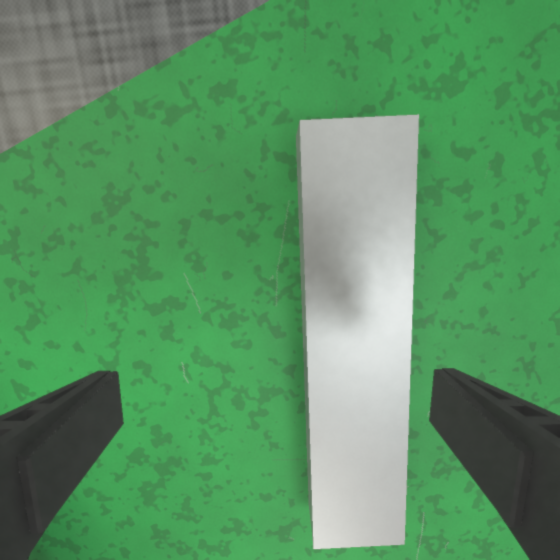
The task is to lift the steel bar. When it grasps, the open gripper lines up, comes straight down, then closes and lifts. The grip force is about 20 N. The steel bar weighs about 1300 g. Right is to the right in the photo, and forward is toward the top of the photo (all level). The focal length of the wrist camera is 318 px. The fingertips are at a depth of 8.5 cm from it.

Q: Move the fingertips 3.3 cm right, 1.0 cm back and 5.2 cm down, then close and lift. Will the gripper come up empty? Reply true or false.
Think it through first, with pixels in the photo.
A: Open fingertips: (256, 351) and (446, 350)
Their height above the table: 1.1 cm
Way in: clear.
The fingers overlap it by 1.1 cm from their tips.
Width at the pads: 4.1 cm
Once gripped, the pads press on it head-on.
Weight: about 1300 g
Center of mass: (352, 349), 0.1 cm horizontally from the middle of where it's gripped
The pads can hold that.
Answer: false

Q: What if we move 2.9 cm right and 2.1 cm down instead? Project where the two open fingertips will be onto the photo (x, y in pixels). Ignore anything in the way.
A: (238, 361) and (484, 360)
